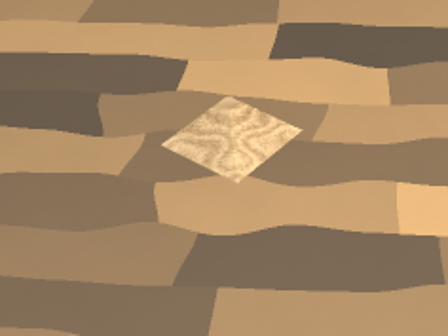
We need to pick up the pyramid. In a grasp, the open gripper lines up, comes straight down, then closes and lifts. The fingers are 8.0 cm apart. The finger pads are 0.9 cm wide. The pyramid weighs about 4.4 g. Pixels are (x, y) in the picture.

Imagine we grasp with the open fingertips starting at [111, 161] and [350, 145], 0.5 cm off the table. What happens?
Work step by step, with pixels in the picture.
Way in: clear.
The fingers overlap it by 0.5 cm from their tips.
They meet a corner or a slope.
That's too steep for friction to hold.
Answer: It slips out of the fingers as they lift.
